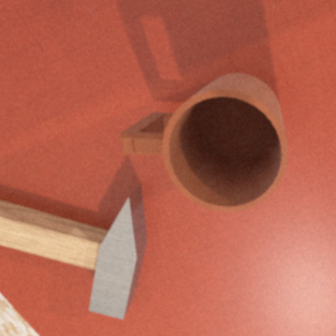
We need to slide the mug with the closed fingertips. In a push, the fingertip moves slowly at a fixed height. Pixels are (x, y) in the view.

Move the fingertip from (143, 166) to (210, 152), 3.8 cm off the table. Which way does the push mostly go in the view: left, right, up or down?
right

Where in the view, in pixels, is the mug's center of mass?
(224, 131)

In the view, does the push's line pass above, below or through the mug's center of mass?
Below it

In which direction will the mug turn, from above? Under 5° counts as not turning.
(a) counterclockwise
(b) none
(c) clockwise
a
